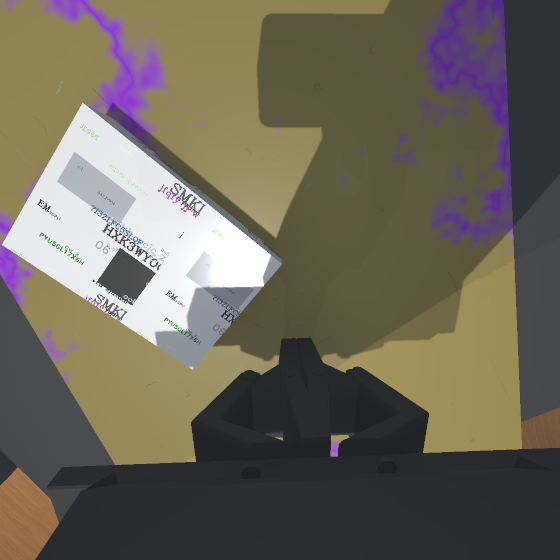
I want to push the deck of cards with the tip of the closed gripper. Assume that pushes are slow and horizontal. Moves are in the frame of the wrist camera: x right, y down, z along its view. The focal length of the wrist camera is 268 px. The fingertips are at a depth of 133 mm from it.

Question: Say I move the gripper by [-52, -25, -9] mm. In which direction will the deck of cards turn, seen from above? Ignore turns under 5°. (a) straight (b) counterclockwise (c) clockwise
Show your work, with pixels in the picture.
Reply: The push goes from [296, 358] to [186, 310].
In the picture, it goes mostly left.
The center of mass is at [154, 250].
The push's line passes below the center of mass.
Pushing left, below the center of mass, turns it clockwise.
Answer: c
